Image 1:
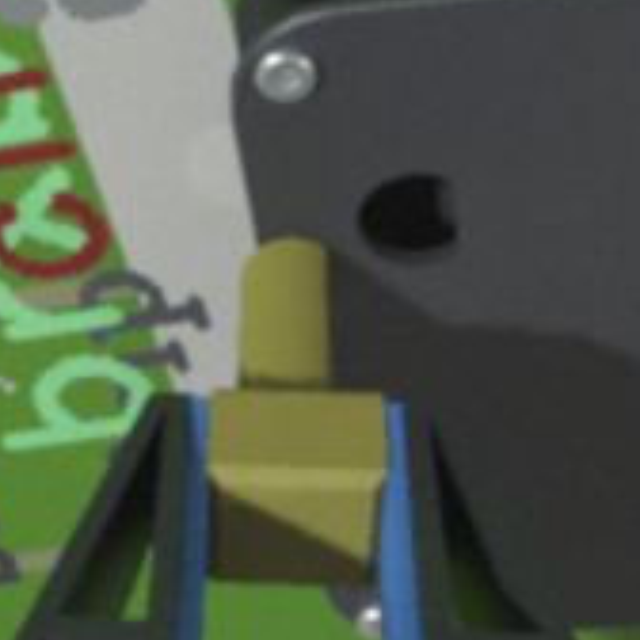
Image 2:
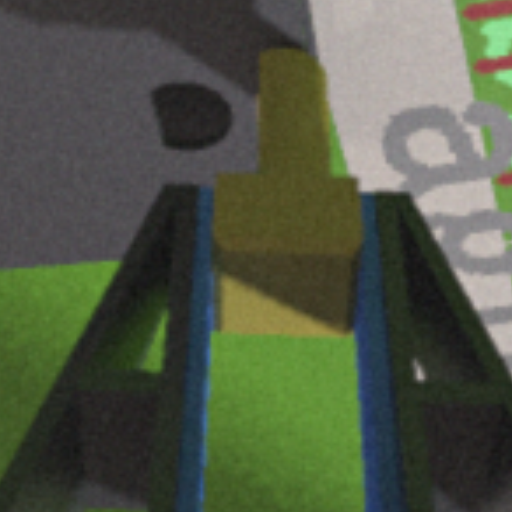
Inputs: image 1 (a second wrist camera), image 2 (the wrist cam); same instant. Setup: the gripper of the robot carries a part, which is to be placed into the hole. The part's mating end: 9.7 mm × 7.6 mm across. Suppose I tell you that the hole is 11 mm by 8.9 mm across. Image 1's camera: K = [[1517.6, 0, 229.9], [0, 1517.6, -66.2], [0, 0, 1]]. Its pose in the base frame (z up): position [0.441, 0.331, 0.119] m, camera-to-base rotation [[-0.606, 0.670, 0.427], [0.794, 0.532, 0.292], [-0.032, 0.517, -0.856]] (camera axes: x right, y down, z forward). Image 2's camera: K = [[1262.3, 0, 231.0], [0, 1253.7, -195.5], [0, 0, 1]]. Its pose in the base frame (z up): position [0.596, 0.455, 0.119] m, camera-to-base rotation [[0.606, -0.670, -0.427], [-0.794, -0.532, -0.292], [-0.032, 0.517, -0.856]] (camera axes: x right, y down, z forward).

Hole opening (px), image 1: [417, 220]
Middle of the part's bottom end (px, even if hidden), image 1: [293, 273]
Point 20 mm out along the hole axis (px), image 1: [436, 392]
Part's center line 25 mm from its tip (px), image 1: [294, 498]
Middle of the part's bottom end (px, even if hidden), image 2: [283, 77]
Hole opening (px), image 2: [185, 117]
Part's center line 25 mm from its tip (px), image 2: [284, 262]
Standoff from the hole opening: 0.1 mm
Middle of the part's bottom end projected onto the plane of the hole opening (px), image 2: [283, 76]
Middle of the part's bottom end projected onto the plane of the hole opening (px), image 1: [293, 272]
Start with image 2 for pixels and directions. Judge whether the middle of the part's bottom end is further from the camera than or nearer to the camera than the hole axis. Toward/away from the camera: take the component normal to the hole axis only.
Nearer
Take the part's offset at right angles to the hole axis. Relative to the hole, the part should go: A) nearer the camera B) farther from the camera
B
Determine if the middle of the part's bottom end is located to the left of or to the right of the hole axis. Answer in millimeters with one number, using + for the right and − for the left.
10.9
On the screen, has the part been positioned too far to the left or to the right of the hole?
It has been positioned too far to the right.
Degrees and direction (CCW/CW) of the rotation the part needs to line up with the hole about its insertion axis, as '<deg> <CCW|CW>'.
10 CCW
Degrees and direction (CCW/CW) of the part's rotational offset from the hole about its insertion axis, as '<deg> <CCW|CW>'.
10 CW
